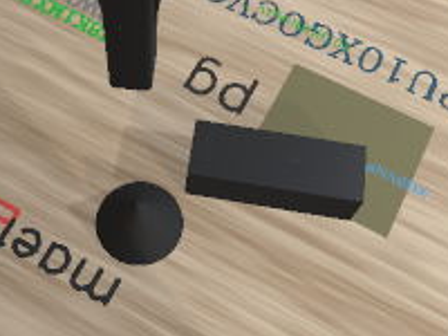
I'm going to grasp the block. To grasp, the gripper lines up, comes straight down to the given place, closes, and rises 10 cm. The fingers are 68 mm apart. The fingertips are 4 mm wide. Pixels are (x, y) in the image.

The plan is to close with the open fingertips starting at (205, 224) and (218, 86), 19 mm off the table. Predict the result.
It's held firmly, and lifts cleanly.
